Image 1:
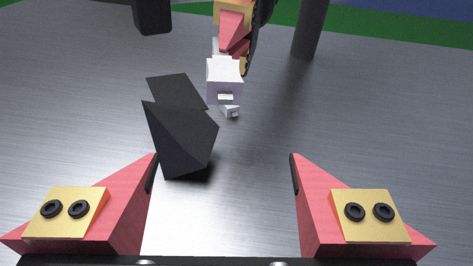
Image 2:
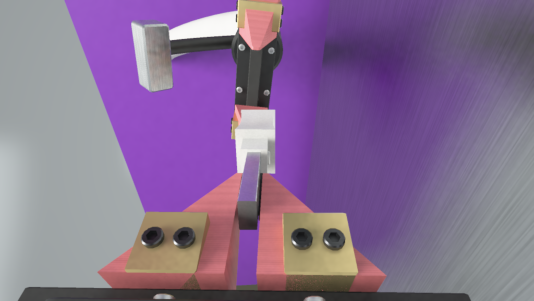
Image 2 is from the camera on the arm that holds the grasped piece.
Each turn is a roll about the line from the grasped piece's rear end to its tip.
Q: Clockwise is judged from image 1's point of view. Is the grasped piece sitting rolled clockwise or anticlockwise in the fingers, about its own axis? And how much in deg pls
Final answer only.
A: 0 degrees
